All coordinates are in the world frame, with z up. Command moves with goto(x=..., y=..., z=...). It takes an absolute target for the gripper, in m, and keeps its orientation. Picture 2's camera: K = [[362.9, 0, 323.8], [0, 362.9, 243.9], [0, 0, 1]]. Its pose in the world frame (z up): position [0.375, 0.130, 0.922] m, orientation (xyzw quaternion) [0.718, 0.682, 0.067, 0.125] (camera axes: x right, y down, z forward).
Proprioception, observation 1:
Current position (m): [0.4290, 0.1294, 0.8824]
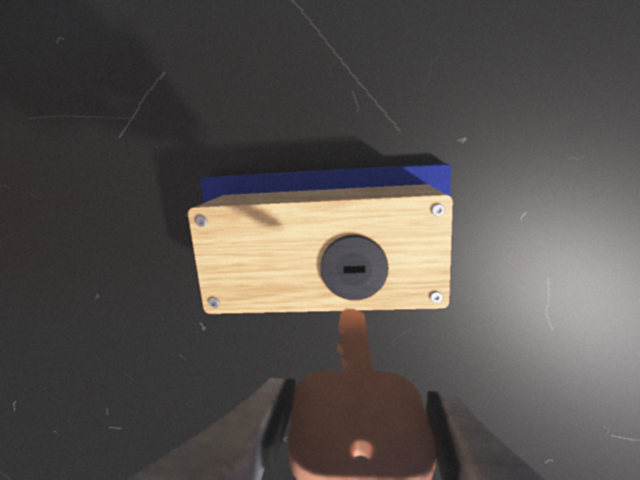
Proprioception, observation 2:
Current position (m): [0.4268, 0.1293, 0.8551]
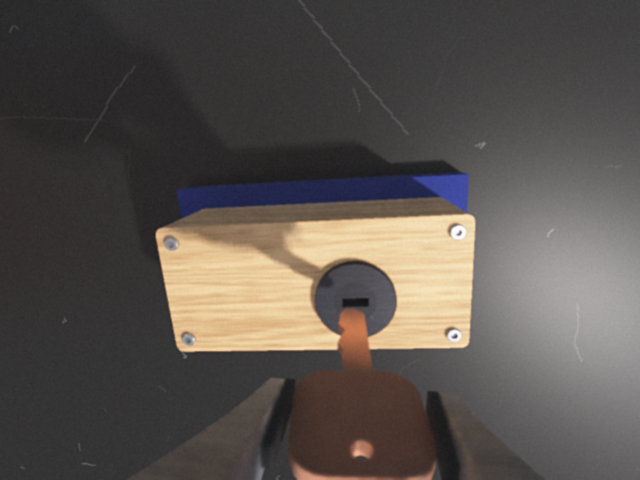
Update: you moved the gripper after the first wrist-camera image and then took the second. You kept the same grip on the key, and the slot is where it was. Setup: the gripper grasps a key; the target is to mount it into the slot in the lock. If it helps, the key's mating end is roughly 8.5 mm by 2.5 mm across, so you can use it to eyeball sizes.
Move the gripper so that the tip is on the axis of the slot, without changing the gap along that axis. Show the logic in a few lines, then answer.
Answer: Now at [0.4268, 0.1293, 0.8551]
Move by [0.0018, 0.0019, 0.0000]
x: 0.4268 + 0.0018 = 0.4286
y: 0.1293 + 0.0019 = 0.1312
z: 0.8551 + 0.0000 = 0.8551
=> goto(x=0.4286, y=0.1312, z=0.8551)
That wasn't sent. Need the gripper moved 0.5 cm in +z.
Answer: goto(x=0.4268, y=0.1293, z=0.8601)
